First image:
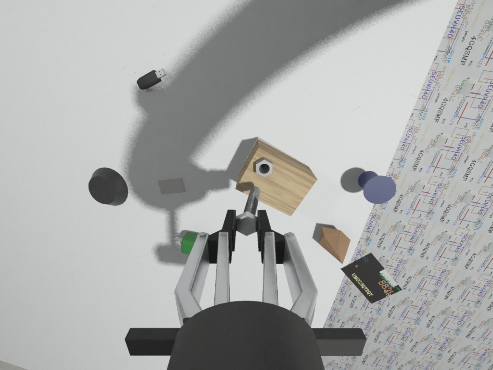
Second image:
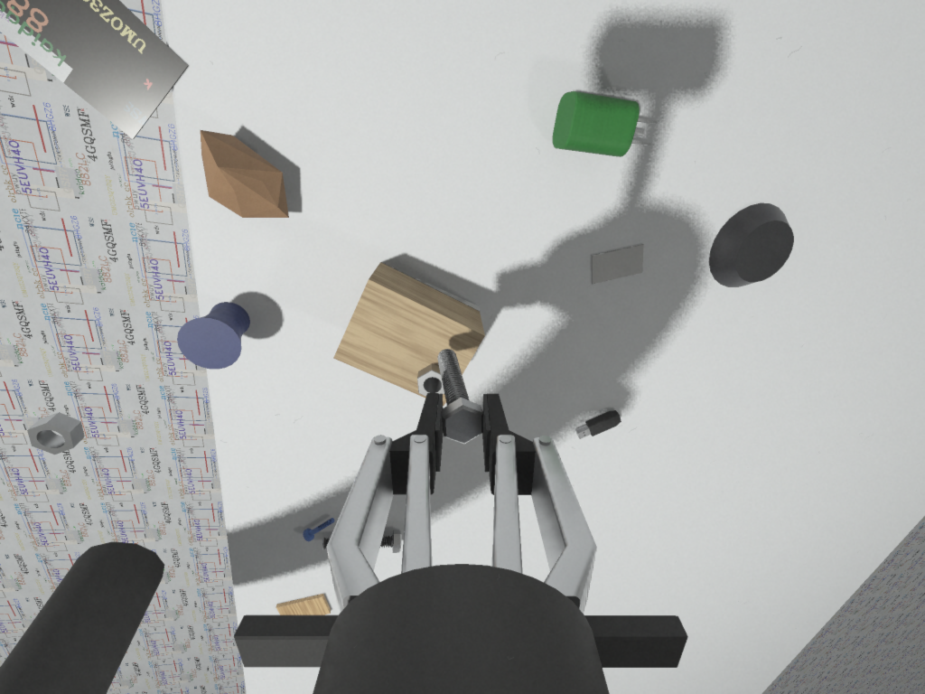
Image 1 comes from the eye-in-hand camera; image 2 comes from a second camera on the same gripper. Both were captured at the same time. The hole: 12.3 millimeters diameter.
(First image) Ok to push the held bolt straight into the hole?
Not yet. Tilt the held bolt's back end 6° right, pivoting on its tip. Shift the held bolt 11.3 mm right and 23.6 mm closer to the camera. Then push it straight in.
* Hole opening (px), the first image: (264, 168)
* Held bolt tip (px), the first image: (255, 190)
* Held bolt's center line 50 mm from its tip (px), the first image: (249, 211)
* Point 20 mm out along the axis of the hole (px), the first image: (264, 174)
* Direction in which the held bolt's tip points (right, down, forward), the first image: [0.14, -0.39, 0.91]
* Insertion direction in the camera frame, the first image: [0.03, -0.40, 0.91]
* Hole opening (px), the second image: (432, 385)
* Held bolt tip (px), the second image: (446, 356)
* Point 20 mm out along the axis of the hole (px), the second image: (431, 400)
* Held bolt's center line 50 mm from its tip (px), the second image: (456, 397)
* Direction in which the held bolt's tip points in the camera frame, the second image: [-0.14, -0.41, 0.90]
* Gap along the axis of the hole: 8.2 mm
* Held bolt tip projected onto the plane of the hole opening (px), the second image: (446, 351)
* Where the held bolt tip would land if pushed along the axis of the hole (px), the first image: (255, 187)
